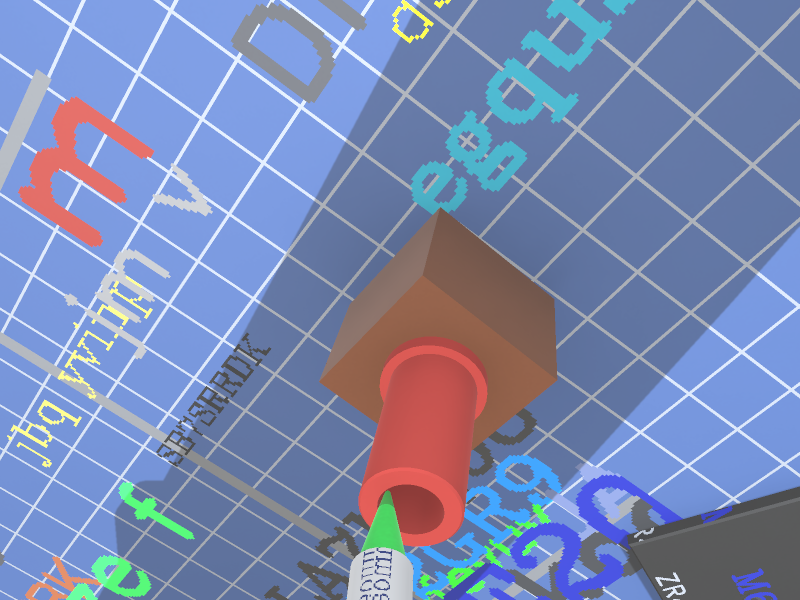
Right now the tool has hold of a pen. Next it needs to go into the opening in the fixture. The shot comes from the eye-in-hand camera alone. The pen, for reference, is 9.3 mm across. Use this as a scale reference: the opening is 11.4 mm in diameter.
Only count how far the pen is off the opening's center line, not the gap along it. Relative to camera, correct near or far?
Far
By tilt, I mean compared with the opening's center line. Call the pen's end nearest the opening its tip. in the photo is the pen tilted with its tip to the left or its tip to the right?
left
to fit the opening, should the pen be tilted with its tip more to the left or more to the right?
right
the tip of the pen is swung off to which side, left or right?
left
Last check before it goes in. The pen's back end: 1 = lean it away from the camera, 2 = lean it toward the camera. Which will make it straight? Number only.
1
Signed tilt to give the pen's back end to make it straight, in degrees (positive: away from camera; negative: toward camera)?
+4°
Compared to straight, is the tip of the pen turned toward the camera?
No
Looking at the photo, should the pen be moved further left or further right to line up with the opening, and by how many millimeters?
Further right, 4.3 mm
